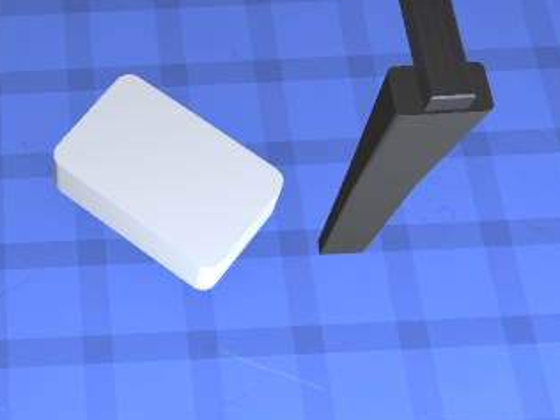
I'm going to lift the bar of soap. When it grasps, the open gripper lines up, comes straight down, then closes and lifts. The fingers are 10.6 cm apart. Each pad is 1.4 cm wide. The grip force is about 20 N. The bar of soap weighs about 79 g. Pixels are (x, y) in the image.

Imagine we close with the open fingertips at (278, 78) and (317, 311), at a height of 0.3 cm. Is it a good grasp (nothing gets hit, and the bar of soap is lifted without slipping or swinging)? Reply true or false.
false
